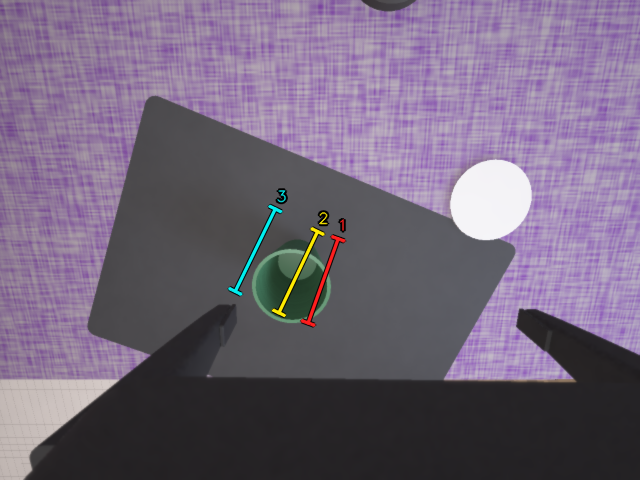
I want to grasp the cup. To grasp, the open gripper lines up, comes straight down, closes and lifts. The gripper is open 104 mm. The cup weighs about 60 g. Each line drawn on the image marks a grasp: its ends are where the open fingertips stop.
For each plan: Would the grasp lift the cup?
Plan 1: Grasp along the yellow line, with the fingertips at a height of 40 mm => Yes.
